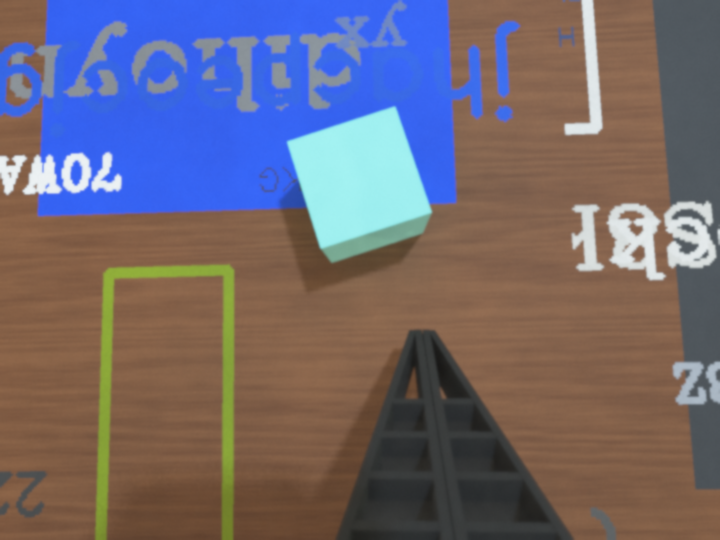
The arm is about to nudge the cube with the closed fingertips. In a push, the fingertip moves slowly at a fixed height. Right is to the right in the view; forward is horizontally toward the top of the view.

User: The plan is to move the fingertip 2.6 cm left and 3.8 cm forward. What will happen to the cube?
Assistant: It slides, and turns clockwise by about 45° (seen from above).

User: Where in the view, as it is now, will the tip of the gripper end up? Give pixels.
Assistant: [318, 201]

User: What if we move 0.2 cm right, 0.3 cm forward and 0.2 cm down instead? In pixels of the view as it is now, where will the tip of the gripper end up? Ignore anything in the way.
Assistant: [427, 335]

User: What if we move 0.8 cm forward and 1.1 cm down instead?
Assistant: [418, 314]
